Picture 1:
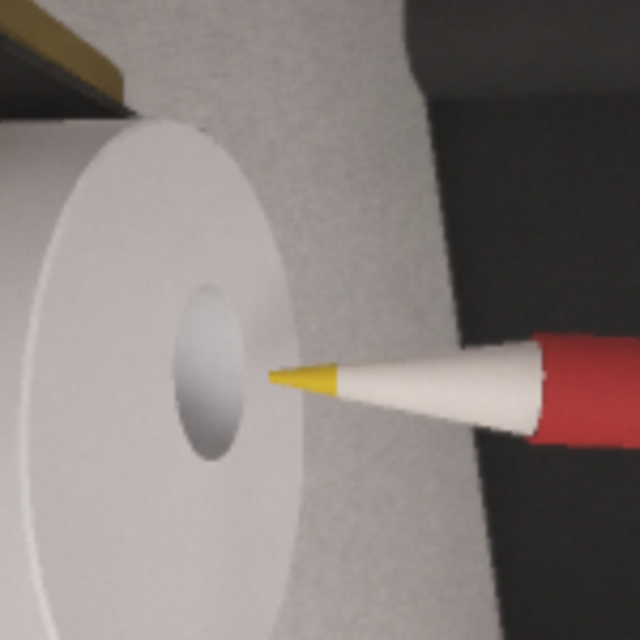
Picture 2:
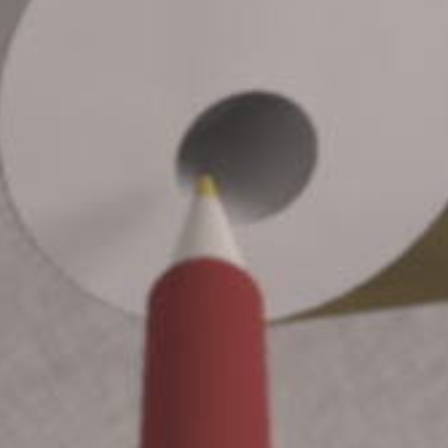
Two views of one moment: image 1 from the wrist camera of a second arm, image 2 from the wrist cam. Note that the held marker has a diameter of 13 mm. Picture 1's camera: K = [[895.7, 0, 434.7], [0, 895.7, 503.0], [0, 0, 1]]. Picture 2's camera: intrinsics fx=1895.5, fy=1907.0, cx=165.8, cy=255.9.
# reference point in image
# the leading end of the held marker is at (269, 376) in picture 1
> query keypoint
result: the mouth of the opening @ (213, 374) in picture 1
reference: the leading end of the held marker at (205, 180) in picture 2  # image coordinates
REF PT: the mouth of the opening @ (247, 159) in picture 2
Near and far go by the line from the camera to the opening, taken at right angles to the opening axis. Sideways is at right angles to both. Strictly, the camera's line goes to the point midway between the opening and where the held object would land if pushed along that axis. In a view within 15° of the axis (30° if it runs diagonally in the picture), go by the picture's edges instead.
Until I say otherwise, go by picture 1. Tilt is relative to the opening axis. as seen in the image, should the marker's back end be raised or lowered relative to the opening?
it should be raised.
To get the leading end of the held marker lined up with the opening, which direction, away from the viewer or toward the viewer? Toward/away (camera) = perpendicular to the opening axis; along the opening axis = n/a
Toward
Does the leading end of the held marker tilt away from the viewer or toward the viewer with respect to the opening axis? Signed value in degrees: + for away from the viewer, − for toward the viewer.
-15
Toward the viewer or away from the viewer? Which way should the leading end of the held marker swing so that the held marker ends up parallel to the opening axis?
Away
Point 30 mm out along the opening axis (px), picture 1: (487, 378)
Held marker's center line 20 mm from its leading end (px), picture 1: (442, 384)
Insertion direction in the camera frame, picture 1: [-0.99, -0.04, 0.17]
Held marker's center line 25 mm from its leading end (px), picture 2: (205, 281)
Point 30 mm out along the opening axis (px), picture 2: (322, 277)
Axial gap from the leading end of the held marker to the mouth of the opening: 4.0 mm
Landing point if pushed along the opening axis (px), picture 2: (196, 166)
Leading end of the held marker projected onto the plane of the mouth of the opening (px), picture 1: (236, 376)
